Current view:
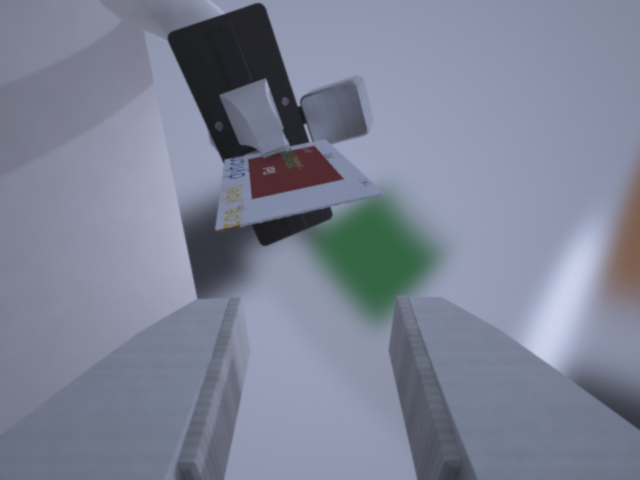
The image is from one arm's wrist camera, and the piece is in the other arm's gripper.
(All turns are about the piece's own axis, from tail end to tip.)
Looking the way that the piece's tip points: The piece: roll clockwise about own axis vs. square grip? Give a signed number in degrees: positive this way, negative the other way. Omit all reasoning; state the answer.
-9
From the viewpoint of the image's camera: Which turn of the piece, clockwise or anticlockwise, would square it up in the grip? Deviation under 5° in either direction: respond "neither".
anticlockwise
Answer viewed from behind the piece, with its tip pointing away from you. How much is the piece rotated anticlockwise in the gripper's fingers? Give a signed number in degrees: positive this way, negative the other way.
9
